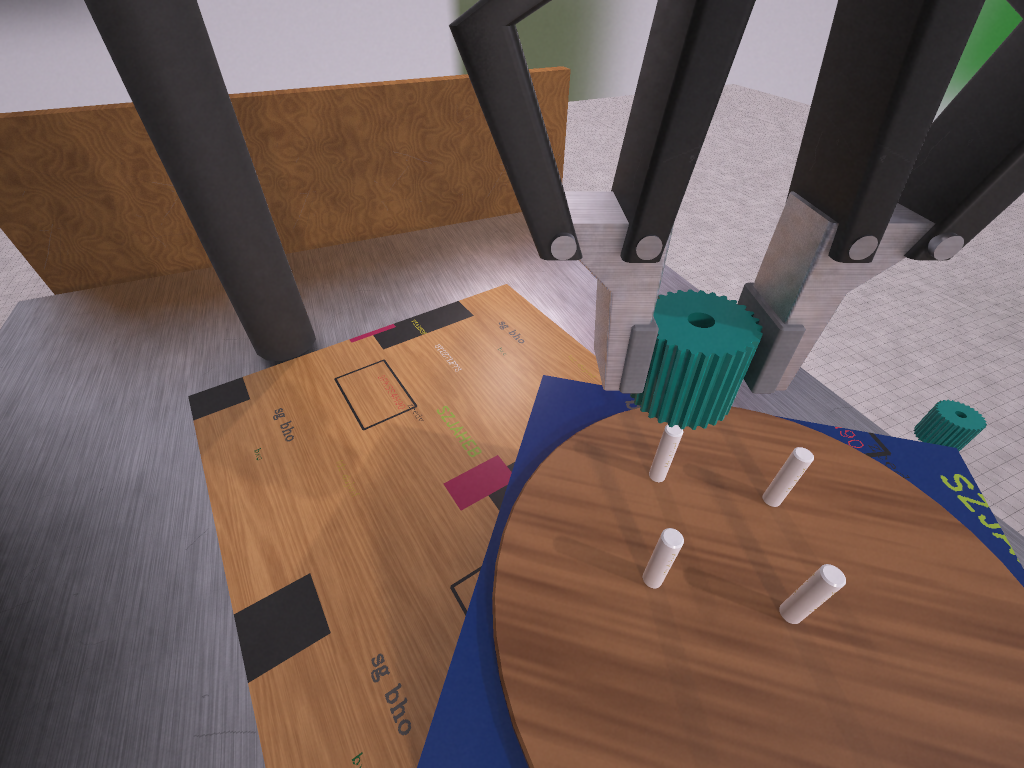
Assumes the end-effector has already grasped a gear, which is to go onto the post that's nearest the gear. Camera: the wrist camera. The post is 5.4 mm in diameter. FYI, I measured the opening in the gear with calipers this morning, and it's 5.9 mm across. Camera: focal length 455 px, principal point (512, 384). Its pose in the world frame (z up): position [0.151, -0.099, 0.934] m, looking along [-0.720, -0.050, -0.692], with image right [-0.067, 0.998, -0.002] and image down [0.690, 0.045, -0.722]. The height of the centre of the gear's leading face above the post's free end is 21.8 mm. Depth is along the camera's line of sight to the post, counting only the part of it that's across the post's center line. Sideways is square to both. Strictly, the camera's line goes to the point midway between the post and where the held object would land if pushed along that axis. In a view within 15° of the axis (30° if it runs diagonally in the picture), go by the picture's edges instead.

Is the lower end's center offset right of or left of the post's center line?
left
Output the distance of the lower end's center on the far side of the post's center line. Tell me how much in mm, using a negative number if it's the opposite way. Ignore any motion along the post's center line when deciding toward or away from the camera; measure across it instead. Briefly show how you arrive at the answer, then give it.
Lower end at (678, 392), post at (674, 429)
Gap along the axis ≈ 21.8 mm
Pushed straight on, it lands at (660, 445)
Its miss has a component of 20.0 px towards the camera
Scale that way ≈ 2.46 px/mm
Offset = 20.0 / 2.46 = 8.1 mm
=> -8.1
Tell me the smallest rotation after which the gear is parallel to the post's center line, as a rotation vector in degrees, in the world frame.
[-2, 0, 0]
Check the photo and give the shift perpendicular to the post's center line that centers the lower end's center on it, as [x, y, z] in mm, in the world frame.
[-6.5, 5.3, 0.0]
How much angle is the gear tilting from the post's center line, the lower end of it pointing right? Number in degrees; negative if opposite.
+2
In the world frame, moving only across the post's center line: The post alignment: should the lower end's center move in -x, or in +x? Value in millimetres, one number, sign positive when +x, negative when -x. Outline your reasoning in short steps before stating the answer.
Move right ≈ 2.2 mm, along [0.41, 0.91, 0.00]
Move away from the camera ≈ 8.2 mm, along [-0.91, 0.41, 0.00]
x: 2.2 × 0.41 + 8.2 × -0.91 = -6.6 mm
=> -6.6
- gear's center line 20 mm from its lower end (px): (697, 330)
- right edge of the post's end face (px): (681, 431)
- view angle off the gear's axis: 48°
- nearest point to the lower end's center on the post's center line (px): (694, 376)
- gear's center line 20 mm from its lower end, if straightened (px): (700, 330)
